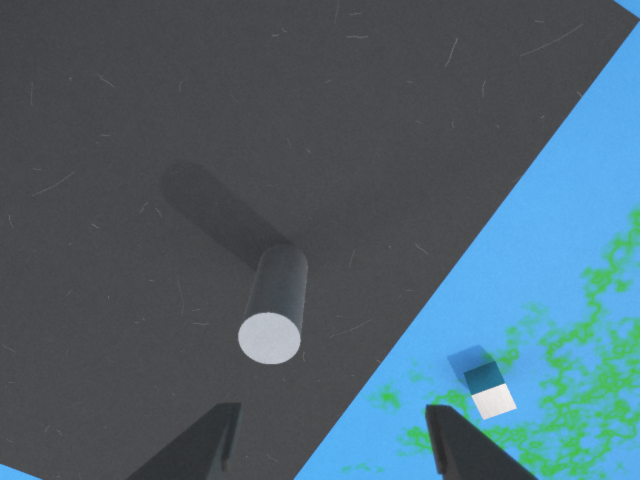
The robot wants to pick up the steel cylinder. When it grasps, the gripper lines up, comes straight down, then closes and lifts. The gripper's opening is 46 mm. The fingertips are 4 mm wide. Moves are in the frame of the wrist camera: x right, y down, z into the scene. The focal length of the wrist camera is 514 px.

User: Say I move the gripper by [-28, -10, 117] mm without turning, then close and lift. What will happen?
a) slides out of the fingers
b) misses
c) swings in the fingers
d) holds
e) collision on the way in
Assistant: d

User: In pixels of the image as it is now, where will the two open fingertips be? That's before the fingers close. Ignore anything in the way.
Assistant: [221, 307] and [316, 307]
